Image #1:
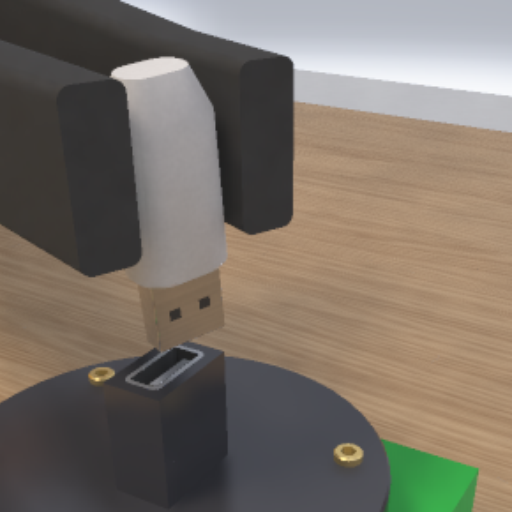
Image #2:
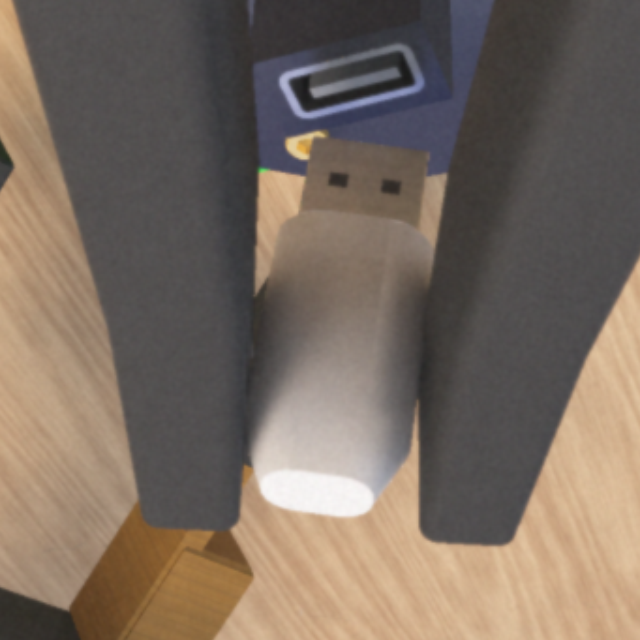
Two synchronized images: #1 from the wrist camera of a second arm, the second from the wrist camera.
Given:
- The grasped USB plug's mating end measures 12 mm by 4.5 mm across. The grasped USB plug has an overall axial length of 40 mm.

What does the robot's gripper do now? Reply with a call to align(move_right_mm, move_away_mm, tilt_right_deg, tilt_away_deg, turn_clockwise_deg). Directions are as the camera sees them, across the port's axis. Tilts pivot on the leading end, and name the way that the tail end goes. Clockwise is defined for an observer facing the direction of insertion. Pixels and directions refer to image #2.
align(-2.0, -3.9, 6, -3, -24)
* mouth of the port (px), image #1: (165, 366)
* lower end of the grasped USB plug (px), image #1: (186, 333)
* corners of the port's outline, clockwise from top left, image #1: (129, 379), (175, 347), (200, 354), (155, 387)
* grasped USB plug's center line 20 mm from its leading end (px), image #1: (170, 216)
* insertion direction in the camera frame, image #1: [-0.01, 0.83, 0.55]
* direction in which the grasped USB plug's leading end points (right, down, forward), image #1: [0.04, 0.77, 0.63]
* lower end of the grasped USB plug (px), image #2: (369, 156)
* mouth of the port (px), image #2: (351, 81)
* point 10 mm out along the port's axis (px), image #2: (350, 150)
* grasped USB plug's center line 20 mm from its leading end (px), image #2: (345, 310)
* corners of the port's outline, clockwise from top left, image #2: (285, 78), (402, 49), (417, 84), (303, 113)
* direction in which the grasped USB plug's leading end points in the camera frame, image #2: [0.12, -0.79, 0.60]
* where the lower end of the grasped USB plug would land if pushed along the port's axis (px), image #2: (370, 109)
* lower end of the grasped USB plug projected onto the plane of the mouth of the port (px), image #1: (189, 371)
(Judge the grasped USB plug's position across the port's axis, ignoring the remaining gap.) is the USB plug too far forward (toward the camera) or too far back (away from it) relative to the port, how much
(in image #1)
too far forward, 2.2 mm
